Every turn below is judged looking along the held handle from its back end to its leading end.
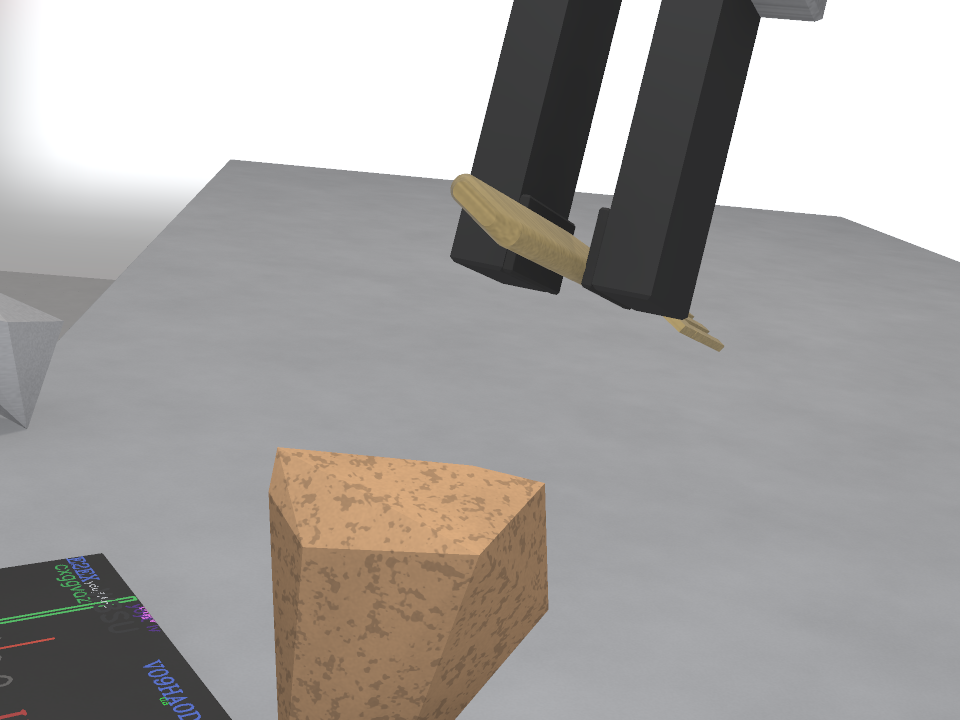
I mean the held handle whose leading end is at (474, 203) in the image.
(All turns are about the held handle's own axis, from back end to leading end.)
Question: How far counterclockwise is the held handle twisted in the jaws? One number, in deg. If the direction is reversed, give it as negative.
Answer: 31.3
